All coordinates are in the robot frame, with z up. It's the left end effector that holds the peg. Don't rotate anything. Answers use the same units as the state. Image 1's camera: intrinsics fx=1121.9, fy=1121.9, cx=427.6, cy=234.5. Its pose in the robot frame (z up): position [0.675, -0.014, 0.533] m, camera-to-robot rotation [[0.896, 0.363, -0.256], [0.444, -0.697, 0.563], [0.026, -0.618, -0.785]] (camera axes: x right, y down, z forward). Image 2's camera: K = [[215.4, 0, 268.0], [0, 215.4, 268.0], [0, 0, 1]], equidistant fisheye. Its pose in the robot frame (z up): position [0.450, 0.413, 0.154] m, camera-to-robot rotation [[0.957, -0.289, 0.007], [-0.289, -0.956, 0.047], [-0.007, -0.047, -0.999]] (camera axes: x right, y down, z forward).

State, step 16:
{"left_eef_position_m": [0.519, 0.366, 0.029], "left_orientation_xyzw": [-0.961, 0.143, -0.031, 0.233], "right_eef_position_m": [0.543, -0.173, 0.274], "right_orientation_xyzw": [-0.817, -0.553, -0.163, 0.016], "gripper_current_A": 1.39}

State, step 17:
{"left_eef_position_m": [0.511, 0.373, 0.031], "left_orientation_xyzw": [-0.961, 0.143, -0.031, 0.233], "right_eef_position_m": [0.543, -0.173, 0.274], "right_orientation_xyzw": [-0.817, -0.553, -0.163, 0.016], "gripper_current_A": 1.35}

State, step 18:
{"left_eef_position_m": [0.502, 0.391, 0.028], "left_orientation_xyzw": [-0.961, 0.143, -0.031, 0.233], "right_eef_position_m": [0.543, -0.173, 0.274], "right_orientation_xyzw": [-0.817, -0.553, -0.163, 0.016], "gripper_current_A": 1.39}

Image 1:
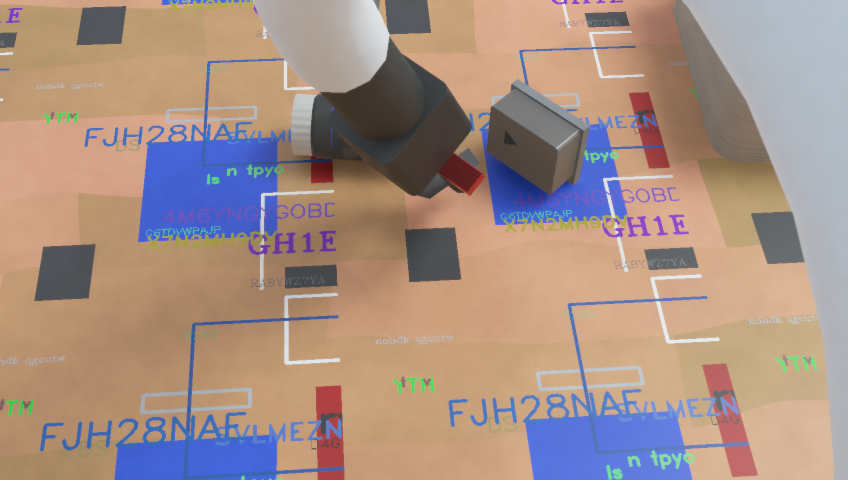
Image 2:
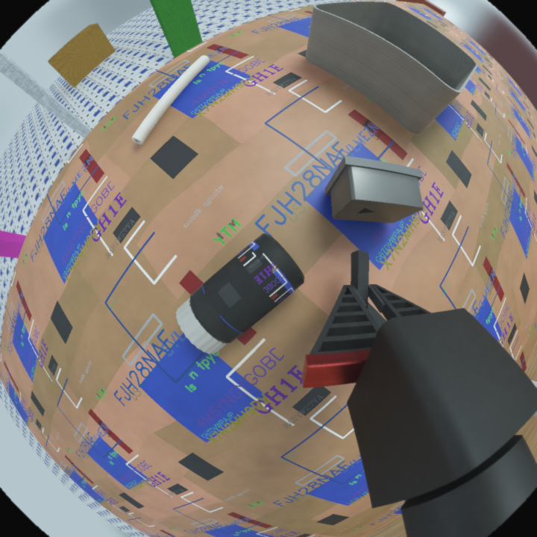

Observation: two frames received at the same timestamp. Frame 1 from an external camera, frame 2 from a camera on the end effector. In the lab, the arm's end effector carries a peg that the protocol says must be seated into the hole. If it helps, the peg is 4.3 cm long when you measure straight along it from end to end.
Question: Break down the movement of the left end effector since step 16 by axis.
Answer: [-0.017, 0.025, -0.001]

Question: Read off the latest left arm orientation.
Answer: [-0.961, 0.143, -0.031, 0.233]

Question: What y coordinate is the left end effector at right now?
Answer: 0.391
